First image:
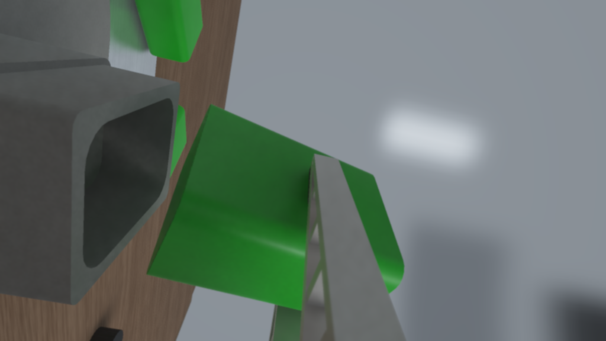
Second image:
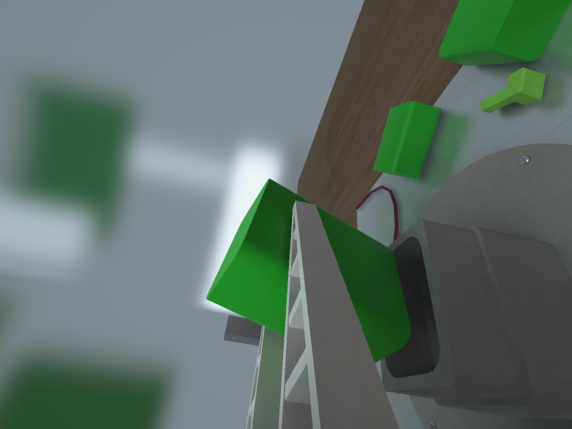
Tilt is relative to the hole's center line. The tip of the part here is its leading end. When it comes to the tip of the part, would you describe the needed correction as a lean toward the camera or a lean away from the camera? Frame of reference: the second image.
Toward
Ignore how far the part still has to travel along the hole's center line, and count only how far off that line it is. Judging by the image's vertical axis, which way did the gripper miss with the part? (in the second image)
Down
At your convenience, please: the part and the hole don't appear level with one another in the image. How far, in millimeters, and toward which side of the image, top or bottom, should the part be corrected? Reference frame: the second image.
Toward the top, 1.7 mm
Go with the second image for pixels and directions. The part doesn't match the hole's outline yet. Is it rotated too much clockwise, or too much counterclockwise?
It's rotated too much counterclockwise.
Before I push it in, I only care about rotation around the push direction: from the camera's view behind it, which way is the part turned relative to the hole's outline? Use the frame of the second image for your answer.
Counterclockwise
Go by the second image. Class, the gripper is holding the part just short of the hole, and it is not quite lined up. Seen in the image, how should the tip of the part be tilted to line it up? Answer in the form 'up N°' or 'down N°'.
up 15°
